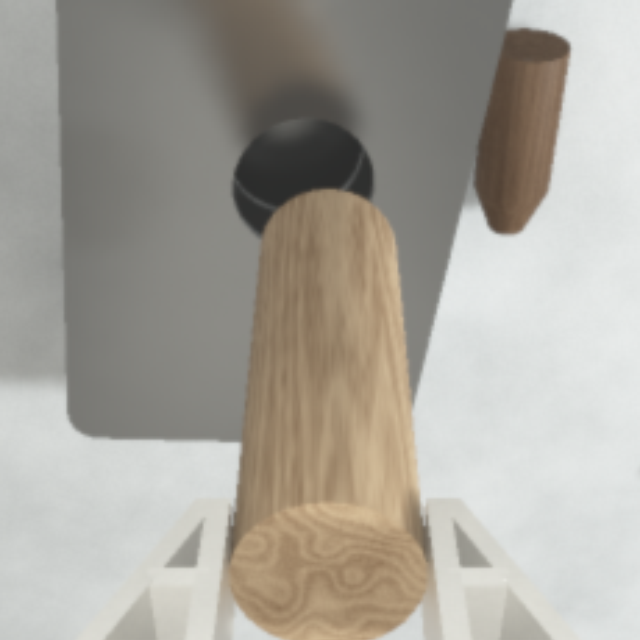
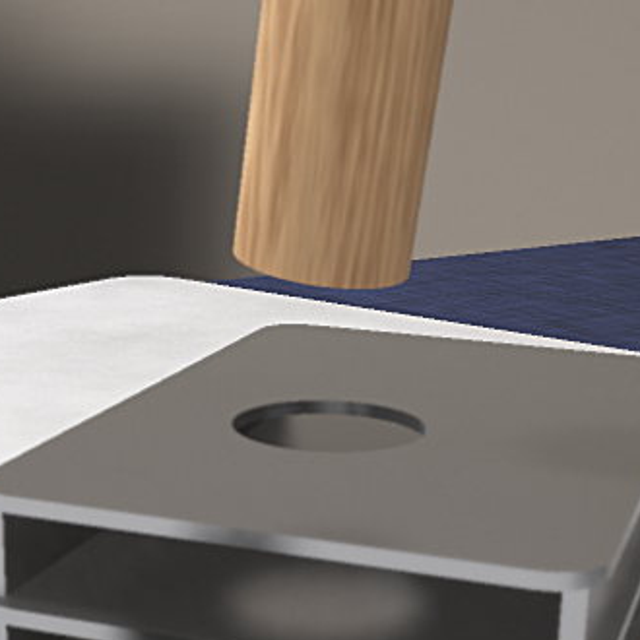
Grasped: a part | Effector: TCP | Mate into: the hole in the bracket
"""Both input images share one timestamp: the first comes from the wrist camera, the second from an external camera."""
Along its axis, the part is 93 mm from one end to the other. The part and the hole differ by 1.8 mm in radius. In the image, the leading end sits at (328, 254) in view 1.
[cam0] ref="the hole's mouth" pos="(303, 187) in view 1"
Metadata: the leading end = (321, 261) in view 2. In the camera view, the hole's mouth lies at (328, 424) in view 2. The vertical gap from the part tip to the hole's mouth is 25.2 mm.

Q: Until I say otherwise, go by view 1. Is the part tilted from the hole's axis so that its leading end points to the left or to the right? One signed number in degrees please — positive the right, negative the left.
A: +6.1
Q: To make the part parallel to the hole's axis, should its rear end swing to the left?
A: no
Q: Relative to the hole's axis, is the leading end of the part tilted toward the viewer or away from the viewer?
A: away
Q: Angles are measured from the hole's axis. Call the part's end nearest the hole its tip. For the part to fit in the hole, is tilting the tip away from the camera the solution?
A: No
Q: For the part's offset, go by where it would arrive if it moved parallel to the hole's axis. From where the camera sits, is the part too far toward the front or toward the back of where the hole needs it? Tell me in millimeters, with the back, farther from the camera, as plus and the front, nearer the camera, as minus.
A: +1.2 mm
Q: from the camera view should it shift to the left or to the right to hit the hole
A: to the left
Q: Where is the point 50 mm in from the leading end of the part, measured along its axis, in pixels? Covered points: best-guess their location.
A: (328, 398)
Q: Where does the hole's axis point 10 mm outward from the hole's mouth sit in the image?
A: (309, 211)
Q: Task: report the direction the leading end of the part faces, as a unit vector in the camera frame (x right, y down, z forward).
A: [0.00, -0.66, 0.75]
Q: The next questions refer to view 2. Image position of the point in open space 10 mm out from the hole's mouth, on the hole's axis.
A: (330, 361)
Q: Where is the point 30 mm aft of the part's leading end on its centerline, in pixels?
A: (349, 59)
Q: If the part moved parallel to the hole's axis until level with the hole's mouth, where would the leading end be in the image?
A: (317, 422)
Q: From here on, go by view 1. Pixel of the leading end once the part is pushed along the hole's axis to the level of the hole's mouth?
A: (313, 190)
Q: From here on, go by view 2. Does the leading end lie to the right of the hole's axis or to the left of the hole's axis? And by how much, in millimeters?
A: left, 1.9 mm
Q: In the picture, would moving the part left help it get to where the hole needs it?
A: No
